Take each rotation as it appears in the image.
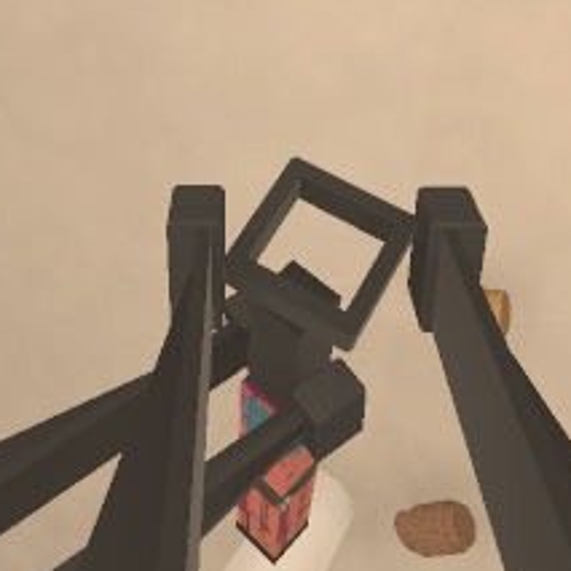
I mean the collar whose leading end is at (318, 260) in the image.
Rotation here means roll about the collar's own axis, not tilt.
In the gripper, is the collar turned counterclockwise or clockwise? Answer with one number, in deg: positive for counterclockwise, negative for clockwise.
-31
